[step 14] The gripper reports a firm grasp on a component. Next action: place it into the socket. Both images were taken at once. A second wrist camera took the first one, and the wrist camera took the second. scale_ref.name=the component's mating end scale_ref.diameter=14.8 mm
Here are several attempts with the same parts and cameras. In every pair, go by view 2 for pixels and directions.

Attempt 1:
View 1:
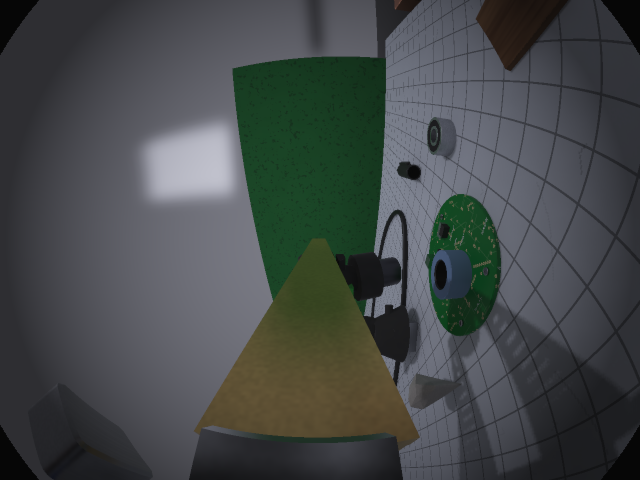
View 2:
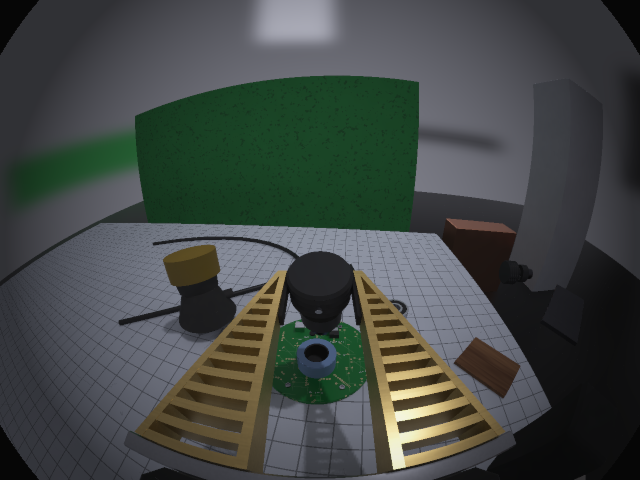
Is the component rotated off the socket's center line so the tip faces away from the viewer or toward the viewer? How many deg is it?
away, 15°

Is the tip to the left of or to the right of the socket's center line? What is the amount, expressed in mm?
right, 3 mm

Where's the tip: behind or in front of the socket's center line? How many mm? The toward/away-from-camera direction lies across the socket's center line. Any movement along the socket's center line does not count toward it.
0 mm
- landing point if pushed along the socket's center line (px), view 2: [321, 352]

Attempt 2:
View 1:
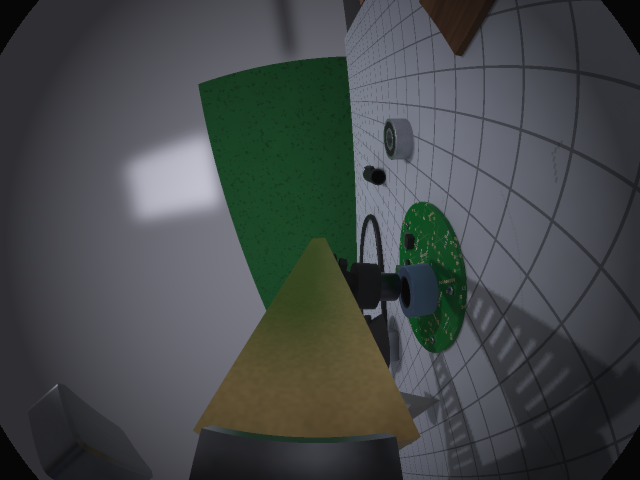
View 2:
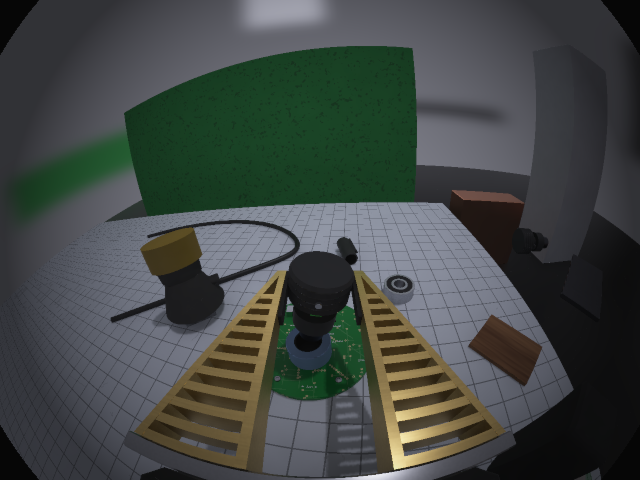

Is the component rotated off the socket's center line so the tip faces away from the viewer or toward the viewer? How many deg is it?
away, 3°

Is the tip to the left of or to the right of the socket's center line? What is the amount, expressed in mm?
right, 3 mm

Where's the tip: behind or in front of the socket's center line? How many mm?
behind, 2 mm
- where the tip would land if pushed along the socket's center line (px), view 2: [312, 337]

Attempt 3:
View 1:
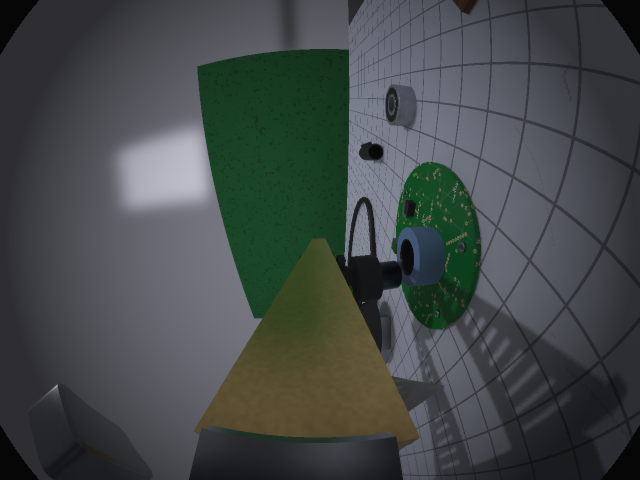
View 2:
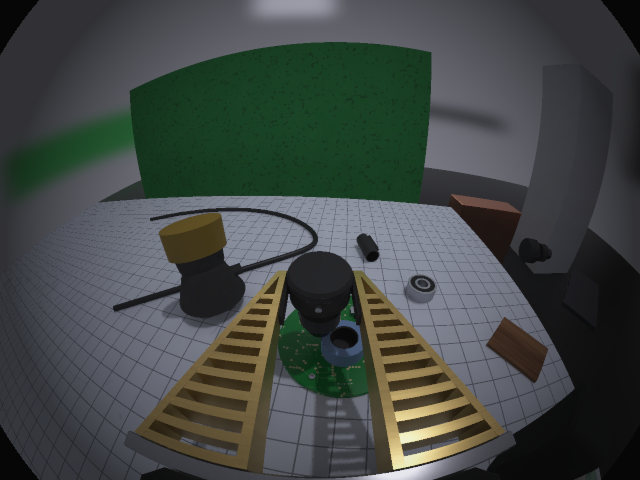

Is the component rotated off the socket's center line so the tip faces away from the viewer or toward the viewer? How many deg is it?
away, 6°

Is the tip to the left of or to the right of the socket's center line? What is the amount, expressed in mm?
left, 15 mm

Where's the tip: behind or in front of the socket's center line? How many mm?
behind, 5 mm
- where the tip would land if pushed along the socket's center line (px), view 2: [319, 328]

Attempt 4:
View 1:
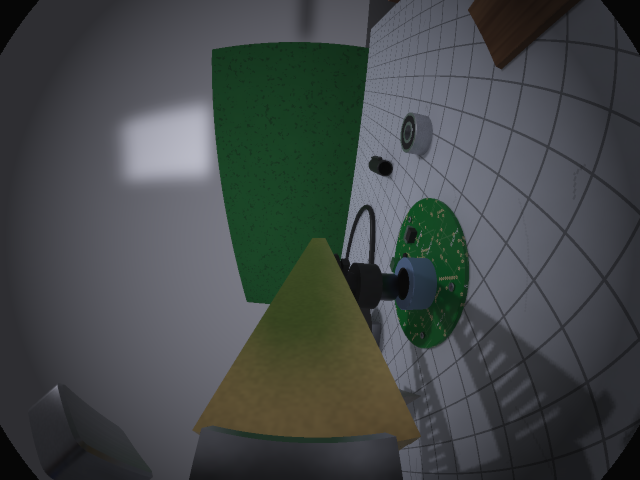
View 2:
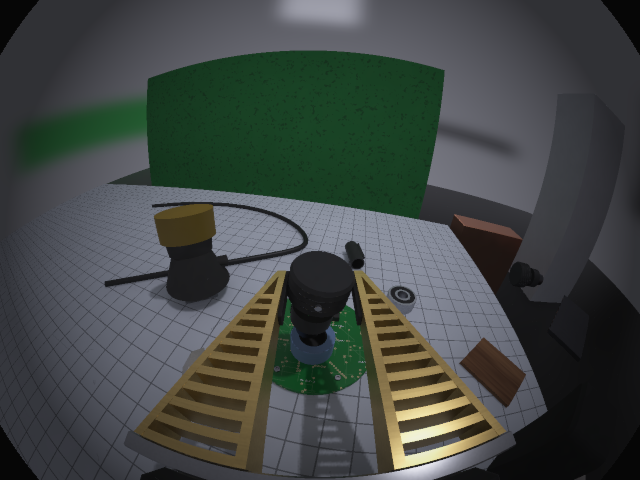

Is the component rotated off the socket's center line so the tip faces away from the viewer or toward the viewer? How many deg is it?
away, 5°

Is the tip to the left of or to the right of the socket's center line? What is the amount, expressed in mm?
left, 4 mm

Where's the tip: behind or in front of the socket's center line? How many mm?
behind, 1 mm
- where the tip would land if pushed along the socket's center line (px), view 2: [307, 332]

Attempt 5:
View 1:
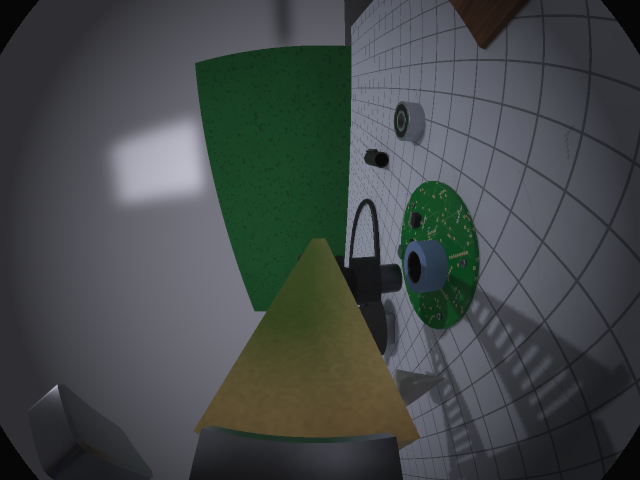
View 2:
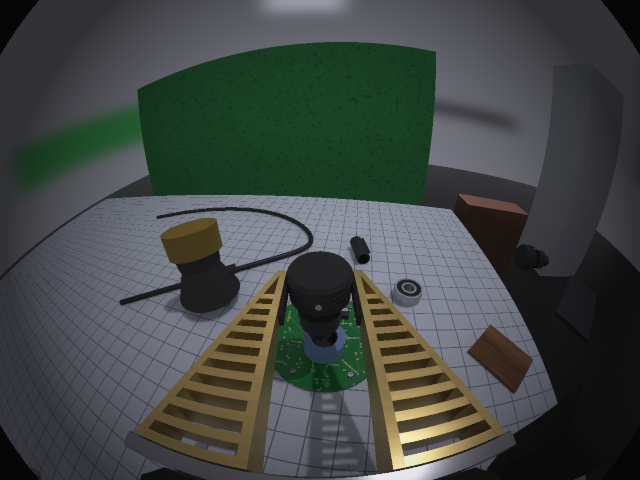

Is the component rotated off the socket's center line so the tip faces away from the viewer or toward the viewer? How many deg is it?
0°

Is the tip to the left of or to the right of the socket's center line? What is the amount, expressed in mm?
left, 3 mm

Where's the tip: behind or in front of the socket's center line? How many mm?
in front, 4 mm
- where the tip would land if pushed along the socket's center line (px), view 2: [320, 340]

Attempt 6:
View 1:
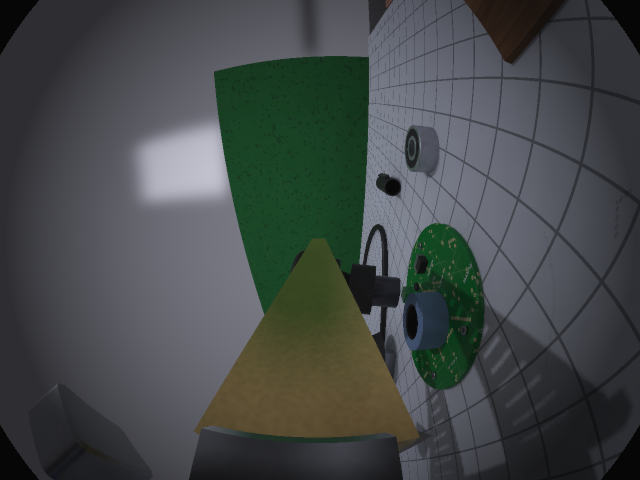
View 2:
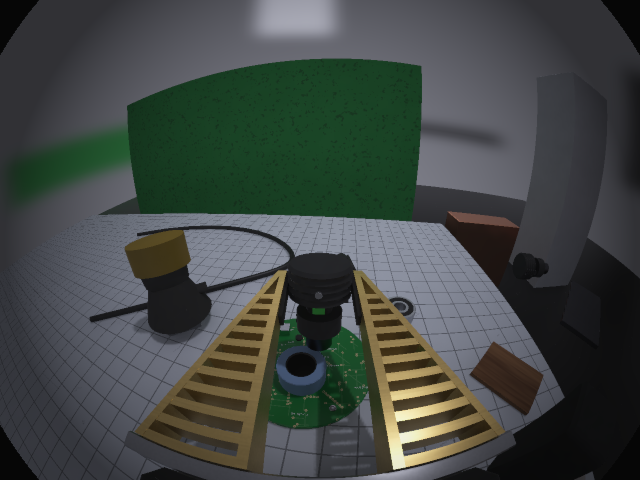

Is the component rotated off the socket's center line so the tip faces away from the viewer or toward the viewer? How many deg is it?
toward, 10°

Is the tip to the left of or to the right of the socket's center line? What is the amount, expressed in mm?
right, 11 mm

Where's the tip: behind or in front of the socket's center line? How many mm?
behind, 10 mm
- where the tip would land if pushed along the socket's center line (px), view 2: [318, 349]
